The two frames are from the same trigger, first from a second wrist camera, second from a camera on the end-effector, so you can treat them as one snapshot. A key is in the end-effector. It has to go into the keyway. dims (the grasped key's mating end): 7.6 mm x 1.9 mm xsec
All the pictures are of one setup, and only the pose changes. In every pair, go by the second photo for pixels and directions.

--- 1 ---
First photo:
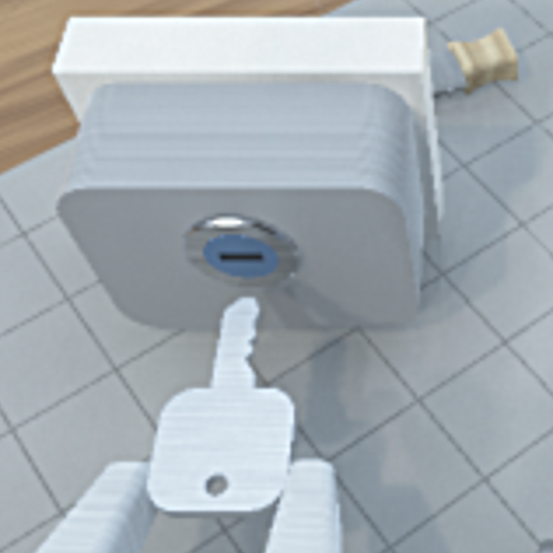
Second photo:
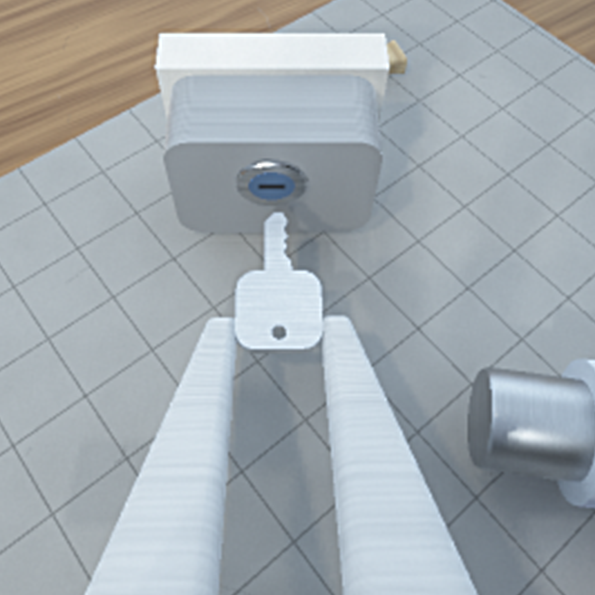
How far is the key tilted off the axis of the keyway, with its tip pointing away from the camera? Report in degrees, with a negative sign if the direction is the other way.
0.0

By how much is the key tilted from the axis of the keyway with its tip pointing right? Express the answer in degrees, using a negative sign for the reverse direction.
0.0
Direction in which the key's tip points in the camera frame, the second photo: [-0.02, -0.85, 0.52]
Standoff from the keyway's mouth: 0.81 cm

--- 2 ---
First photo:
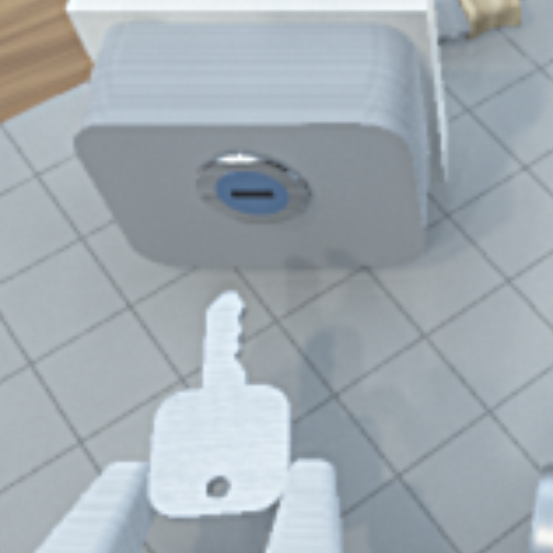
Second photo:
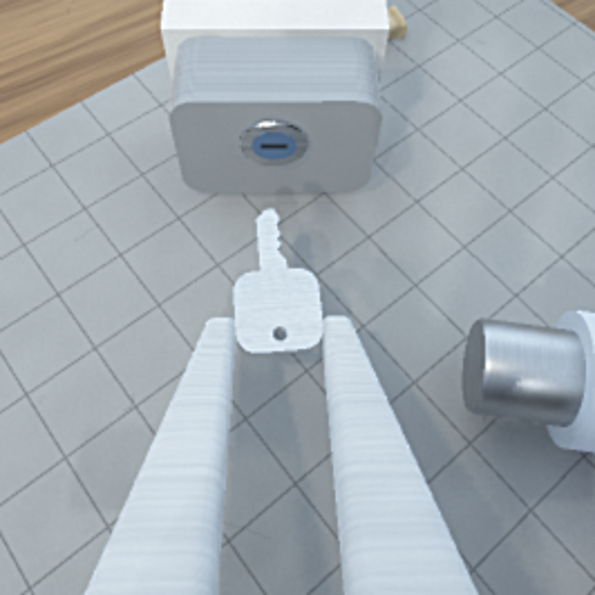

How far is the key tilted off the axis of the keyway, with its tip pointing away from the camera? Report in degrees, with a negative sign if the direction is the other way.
-2.0

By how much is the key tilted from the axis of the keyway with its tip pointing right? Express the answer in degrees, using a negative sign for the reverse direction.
-4.4
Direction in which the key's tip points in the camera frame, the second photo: [-0.10, -0.89, 0.45]
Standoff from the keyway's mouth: 2.21 cm

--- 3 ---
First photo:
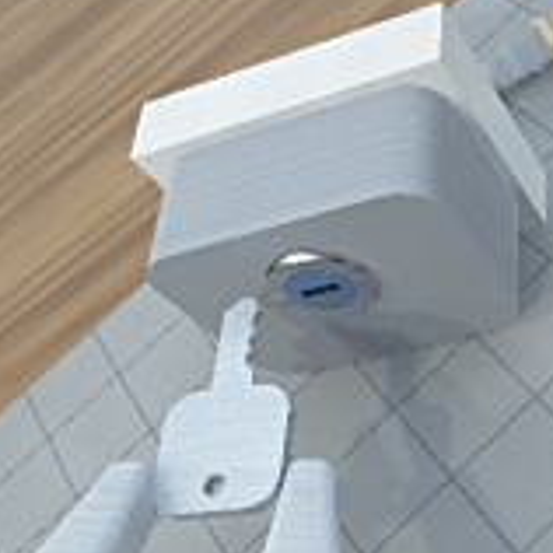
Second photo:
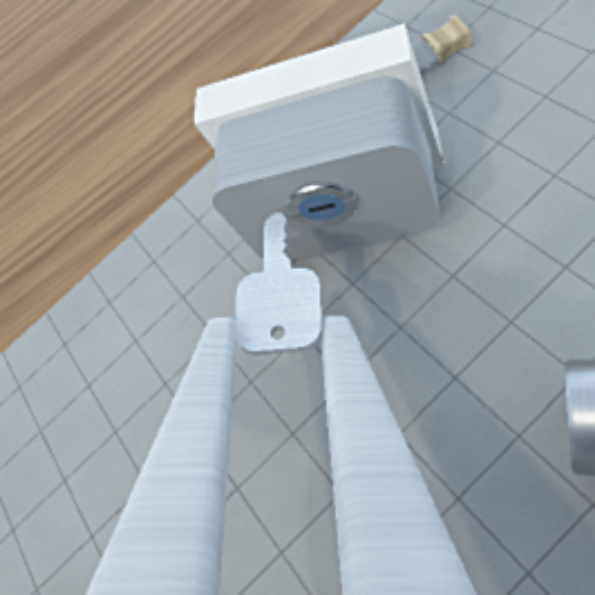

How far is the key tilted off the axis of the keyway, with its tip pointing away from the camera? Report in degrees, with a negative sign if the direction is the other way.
0.0

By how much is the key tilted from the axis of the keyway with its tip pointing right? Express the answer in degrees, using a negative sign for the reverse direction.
0.0
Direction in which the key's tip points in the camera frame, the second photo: [-0.02, -0.85, 0.52]
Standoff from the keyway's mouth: 0.28 cm

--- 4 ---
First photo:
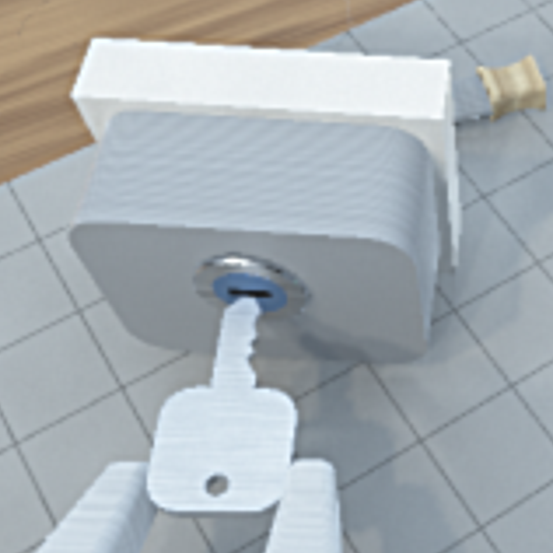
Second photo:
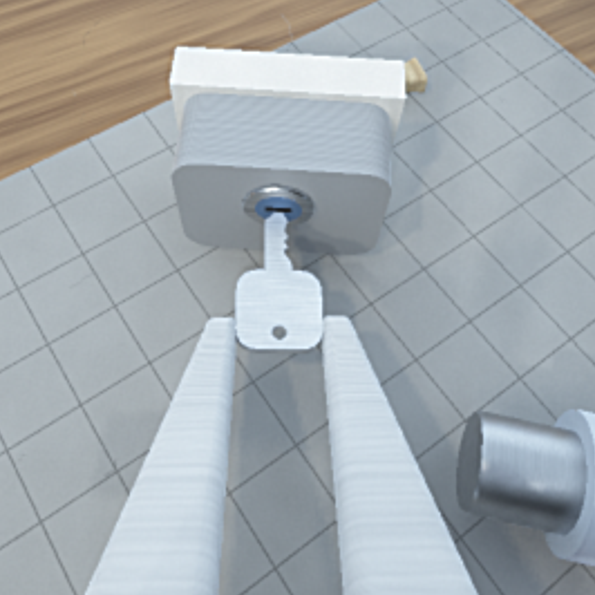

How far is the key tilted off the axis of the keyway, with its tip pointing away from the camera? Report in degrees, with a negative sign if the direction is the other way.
+2.1

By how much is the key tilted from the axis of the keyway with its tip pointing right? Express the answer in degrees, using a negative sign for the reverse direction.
-3.9
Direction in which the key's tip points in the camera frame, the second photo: [-0.02, -0.85, 0.52]
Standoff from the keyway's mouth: 0.16 cm

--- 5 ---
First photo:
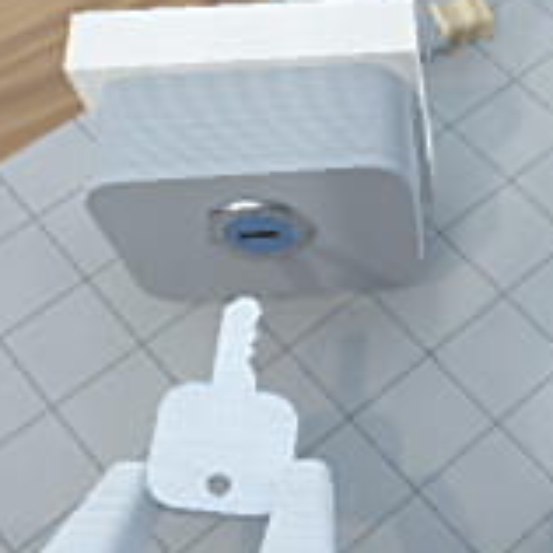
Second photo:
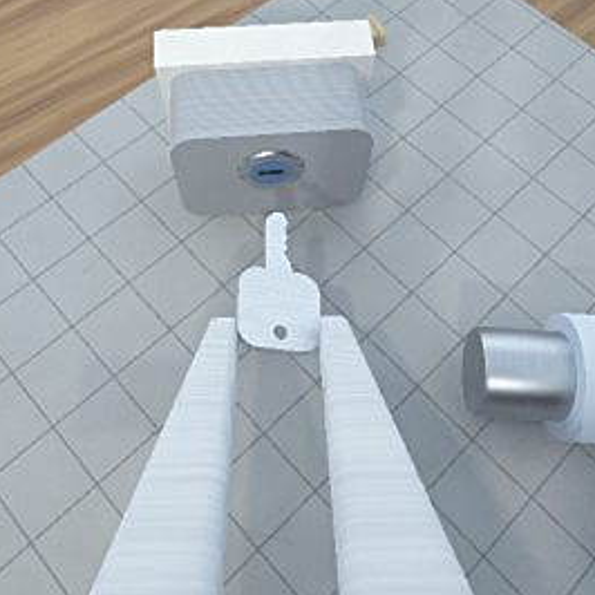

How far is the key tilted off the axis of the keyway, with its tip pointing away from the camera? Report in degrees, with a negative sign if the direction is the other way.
+4.9

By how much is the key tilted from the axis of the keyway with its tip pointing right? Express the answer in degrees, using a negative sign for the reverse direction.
+4.3
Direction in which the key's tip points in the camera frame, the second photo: [-0.02, -0.85, 0.52]
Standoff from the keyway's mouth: 1.94 cm
